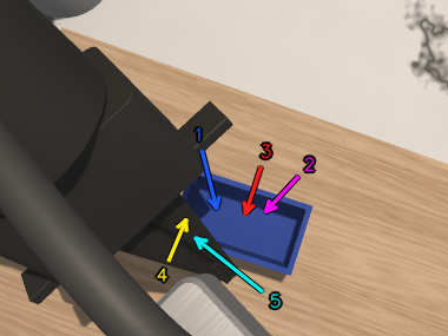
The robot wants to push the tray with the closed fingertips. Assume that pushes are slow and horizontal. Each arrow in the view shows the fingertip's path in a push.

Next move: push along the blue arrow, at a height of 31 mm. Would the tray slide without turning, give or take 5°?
No.
